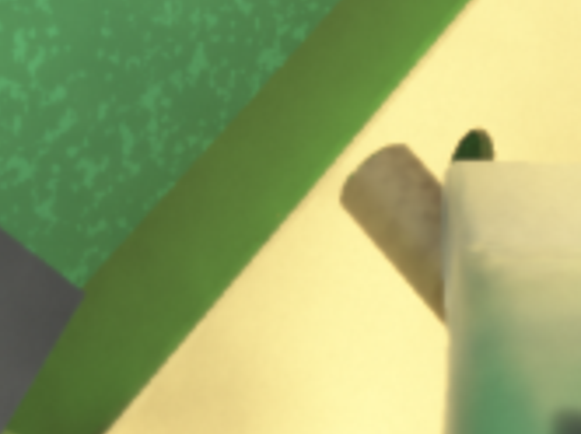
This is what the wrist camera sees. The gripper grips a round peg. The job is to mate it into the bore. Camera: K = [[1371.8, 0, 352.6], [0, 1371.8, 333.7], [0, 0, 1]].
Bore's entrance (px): [471, 167]
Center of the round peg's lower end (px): [371, 172]
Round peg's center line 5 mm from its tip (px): [408, 214]
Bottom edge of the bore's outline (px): [460, 206]
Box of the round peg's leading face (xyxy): [340, 143, 401, 199]
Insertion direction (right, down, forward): [-0.76, -0.28, 0.58]
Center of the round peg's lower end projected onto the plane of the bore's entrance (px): [335, 162]
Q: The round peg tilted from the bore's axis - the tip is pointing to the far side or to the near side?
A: Near side
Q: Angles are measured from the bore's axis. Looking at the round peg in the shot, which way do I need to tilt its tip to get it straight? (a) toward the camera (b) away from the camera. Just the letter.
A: b
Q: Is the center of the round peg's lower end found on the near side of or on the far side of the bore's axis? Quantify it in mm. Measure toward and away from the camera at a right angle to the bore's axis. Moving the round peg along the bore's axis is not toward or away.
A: 21 mm to the near side
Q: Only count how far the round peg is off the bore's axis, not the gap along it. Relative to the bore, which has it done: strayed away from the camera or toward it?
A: toward
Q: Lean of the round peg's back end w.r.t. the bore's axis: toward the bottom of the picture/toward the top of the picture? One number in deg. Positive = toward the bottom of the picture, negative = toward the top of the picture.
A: 31
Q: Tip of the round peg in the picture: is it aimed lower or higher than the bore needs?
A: higher
